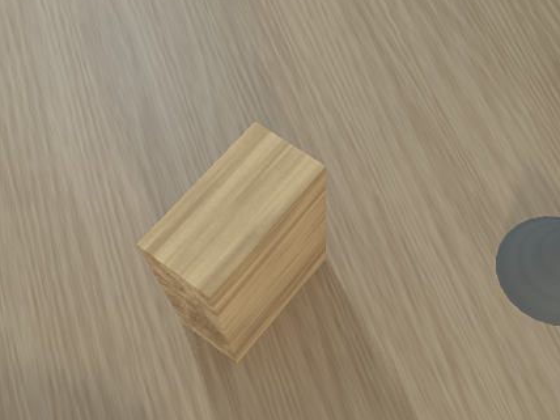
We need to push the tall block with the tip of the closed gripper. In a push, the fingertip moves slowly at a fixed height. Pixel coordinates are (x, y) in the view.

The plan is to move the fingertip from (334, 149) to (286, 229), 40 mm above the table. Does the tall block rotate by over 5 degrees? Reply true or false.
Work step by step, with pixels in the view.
In the view, it goes mostly down.
The center of mass is at (245, 252). Projected to the push's height, it's at (242, 238).
The push's line passes right of the center of mass.
Pushing down, right of the center of mass, turns it clockwise.
Answer: true
